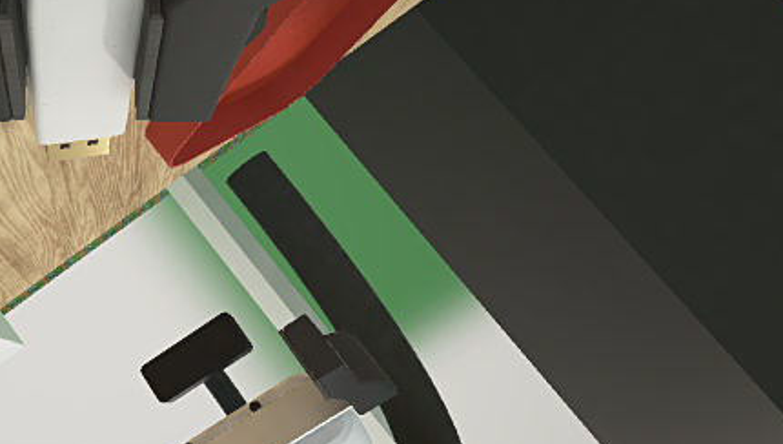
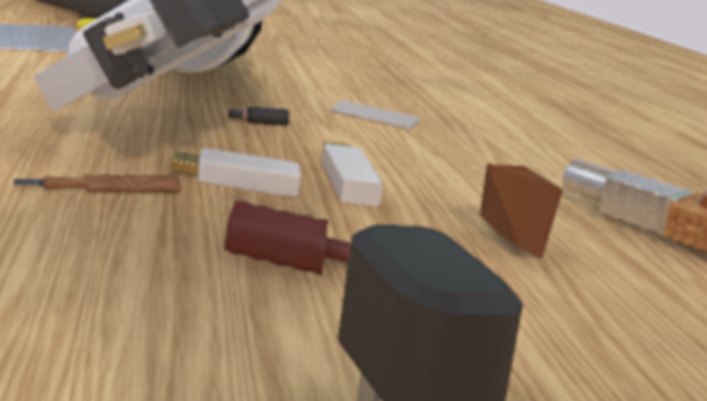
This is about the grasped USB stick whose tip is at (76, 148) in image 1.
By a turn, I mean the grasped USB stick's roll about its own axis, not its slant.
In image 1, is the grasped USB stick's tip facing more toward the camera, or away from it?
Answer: away
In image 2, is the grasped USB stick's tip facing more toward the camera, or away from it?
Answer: toward
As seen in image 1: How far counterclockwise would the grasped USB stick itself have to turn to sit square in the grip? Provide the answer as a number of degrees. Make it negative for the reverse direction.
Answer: -9
